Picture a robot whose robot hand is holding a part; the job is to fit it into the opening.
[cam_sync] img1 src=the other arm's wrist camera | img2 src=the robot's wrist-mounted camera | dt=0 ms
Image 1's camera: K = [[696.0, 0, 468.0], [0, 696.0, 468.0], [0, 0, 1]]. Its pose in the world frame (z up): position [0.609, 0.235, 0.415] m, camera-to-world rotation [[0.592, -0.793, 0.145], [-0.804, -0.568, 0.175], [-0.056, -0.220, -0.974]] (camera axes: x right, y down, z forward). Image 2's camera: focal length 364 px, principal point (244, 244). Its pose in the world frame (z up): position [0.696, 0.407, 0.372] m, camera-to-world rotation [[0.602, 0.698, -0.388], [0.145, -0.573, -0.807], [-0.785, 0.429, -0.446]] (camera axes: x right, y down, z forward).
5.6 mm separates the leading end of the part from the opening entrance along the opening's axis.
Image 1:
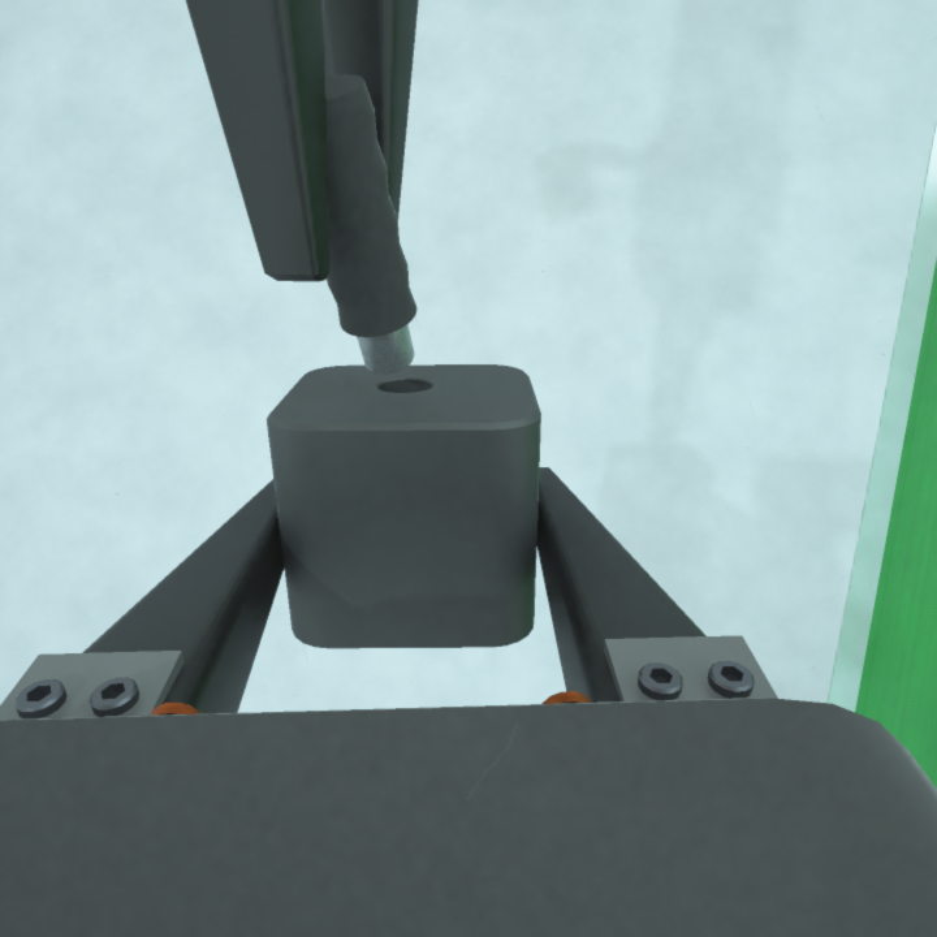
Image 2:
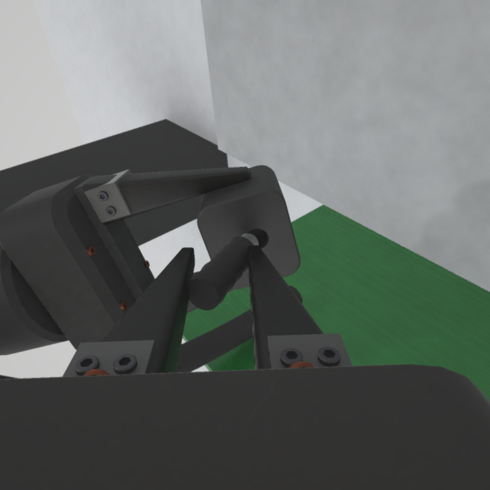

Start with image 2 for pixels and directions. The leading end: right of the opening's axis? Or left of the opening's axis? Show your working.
Leading end at (249, 242), opening at (257, 239)
Gap along the axis ≈ 5.6 mm
Pushed straight in, it lands at (248, 237)
Its miss has a component of 7.9 px left
Scale that way ≈ 2.2 px/mm
Offset = 7.9 / 2.2 = 3.6 mm
=> left
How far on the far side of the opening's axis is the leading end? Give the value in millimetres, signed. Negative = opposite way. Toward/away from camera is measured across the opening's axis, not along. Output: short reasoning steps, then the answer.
Image 2: leading end at (249, 242), opening at (257, 239)
Image 1: leading end at (390, 359), opening at (405, 385)
Let g be the gap along the axis, d the offset away from image 2's camera, and s the offset to the right in image 2
s ≈ -3.6 mm
In image 2 it looks 0.9 mm out along the axis: 0.44 g + 0.9 d + 0.02 s = 0.9
In image 1 it looks 4.6 mm out along the axis: 0.97 g - 0.07 d + 0.25 s = 4.6
Solving: g = 5.6 mm, d = -1.6 mm
=> -1.6
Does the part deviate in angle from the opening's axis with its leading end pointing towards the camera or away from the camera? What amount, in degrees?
away, 4°
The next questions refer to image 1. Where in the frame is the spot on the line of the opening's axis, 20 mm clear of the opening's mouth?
(400, 274)
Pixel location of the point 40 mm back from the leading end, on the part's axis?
(328, 124)
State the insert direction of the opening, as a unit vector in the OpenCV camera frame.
[0.01, 0.93, 0.37]
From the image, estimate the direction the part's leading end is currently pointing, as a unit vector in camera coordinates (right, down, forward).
[0.14, 0.71, 0.69]
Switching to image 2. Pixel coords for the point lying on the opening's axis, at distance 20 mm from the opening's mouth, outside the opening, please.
(259, 260)
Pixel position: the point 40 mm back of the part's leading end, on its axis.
(208, 287)
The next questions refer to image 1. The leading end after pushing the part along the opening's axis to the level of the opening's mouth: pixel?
(391, 389)
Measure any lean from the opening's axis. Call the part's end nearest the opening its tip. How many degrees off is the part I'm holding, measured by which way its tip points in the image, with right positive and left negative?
10°
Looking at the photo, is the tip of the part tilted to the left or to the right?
To the right.
